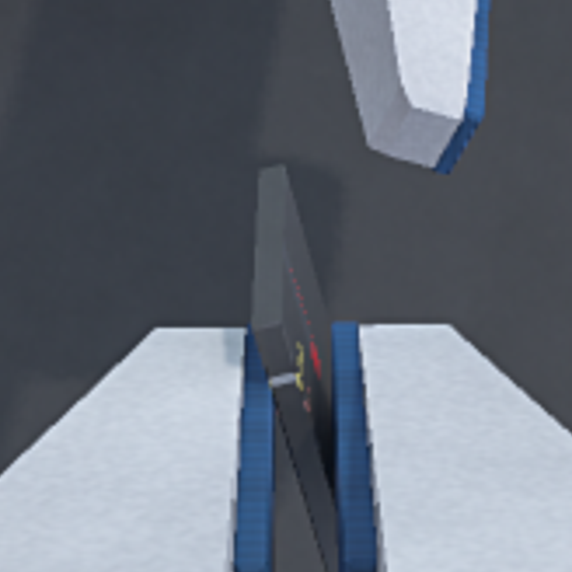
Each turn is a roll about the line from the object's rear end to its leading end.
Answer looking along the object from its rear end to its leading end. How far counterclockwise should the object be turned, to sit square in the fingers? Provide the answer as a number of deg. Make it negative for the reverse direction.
-14.1

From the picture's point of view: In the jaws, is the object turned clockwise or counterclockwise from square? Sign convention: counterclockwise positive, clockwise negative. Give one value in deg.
14.1

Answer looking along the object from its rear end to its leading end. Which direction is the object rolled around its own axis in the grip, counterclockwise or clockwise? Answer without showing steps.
counterclockwise
